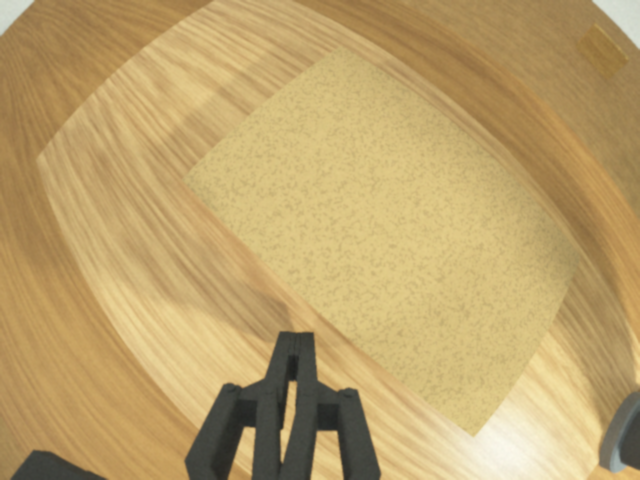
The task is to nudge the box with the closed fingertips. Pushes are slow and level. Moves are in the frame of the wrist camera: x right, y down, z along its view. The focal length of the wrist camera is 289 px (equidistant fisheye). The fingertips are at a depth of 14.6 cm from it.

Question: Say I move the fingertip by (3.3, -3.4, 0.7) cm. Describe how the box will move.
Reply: It slides along with almost no turn.

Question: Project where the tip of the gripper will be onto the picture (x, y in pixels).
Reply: (358, 279)
